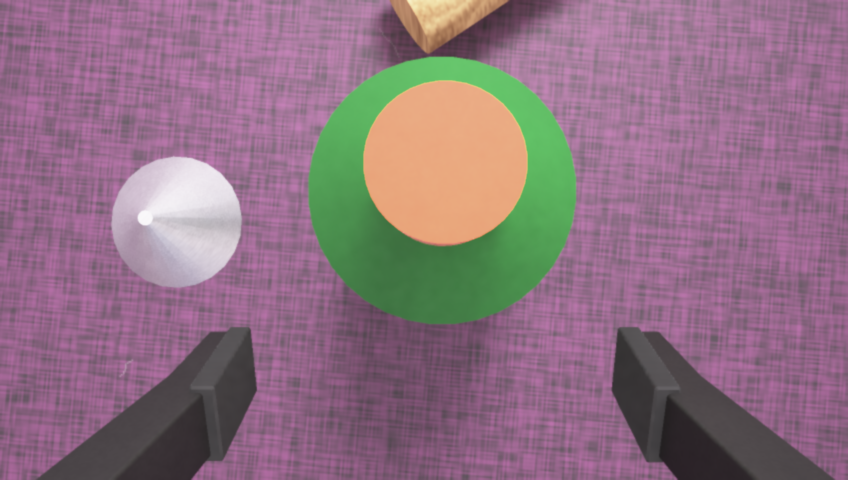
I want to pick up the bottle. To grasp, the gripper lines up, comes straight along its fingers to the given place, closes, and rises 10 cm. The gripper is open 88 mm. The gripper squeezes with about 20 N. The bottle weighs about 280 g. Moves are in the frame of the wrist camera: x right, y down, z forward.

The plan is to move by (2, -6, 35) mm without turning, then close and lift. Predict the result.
It slips out as the fingers close.
